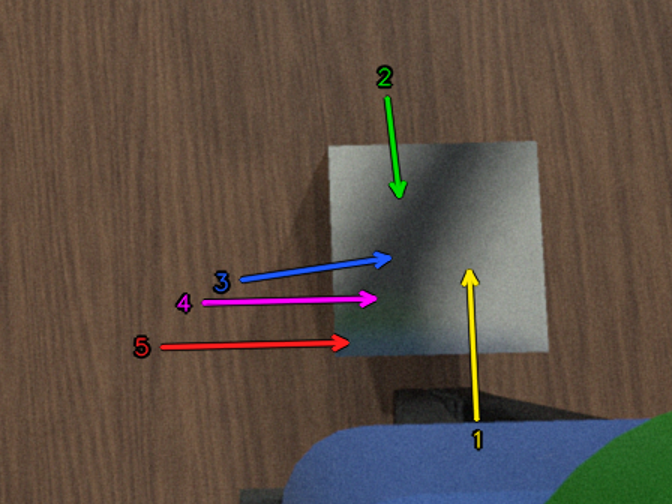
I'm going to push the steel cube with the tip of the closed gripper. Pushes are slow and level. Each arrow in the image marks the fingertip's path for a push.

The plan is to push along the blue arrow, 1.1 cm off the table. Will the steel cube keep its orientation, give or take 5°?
Yes
